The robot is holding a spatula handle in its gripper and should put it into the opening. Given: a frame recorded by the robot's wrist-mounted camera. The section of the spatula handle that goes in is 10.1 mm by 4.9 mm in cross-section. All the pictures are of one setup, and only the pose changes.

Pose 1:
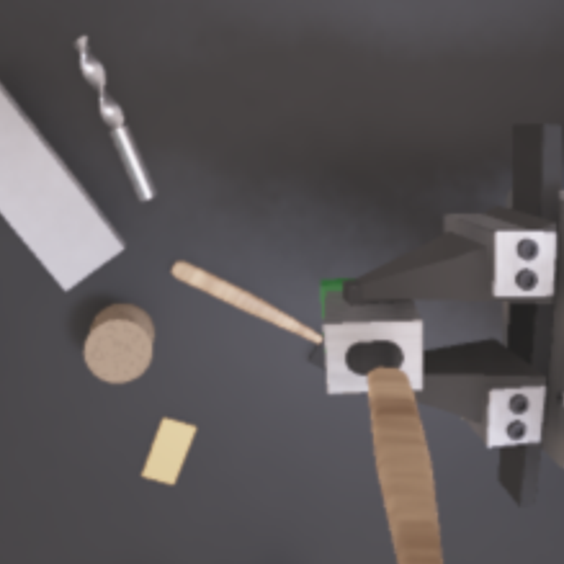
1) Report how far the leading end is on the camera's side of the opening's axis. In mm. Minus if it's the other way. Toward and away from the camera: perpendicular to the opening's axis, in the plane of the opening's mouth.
-4.3

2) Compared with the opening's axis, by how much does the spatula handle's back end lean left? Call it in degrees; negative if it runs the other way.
0

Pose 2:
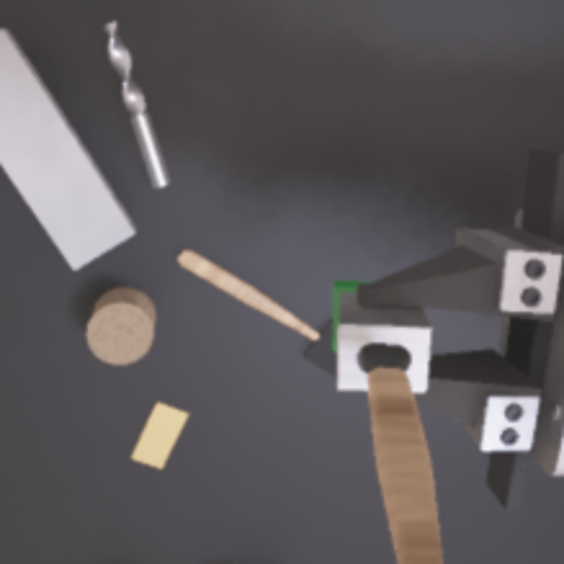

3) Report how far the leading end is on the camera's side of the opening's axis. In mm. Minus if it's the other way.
0.0

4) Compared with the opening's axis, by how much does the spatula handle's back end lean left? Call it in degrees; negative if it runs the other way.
0

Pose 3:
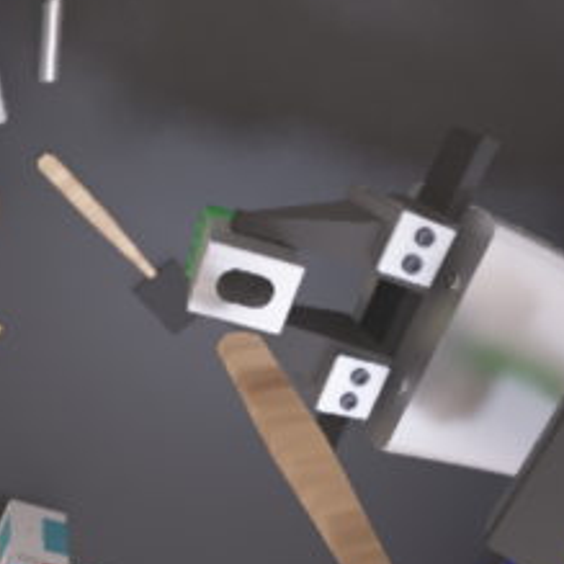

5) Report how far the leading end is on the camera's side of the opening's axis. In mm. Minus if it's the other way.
-9.0

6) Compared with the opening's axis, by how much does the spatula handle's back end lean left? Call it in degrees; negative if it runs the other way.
-11

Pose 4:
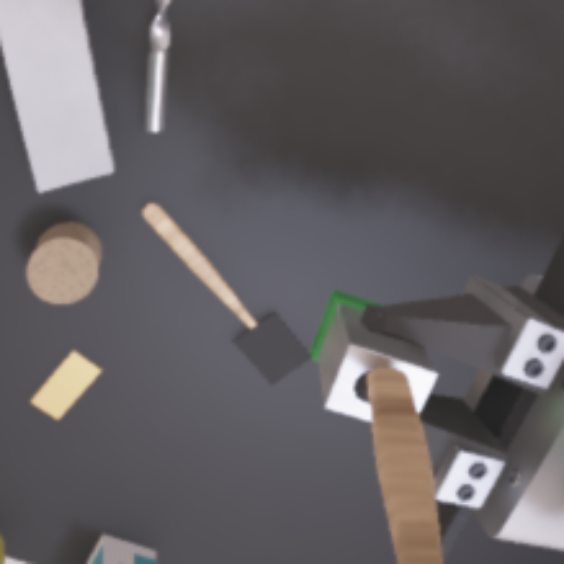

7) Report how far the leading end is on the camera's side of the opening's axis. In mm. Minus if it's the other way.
4.6

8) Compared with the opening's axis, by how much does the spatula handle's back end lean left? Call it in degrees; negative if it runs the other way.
3
